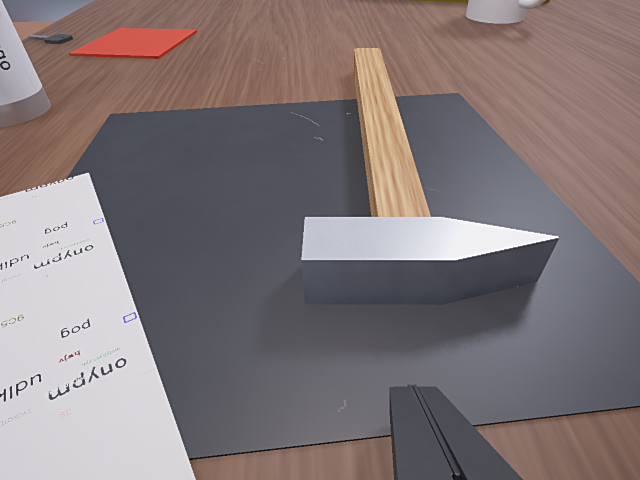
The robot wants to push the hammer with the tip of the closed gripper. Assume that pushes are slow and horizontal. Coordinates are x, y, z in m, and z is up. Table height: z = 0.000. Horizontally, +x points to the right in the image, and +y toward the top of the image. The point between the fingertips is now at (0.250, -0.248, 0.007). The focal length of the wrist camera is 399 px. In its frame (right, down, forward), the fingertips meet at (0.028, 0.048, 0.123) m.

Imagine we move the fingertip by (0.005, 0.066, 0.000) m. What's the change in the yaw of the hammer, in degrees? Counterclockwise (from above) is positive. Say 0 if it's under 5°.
0
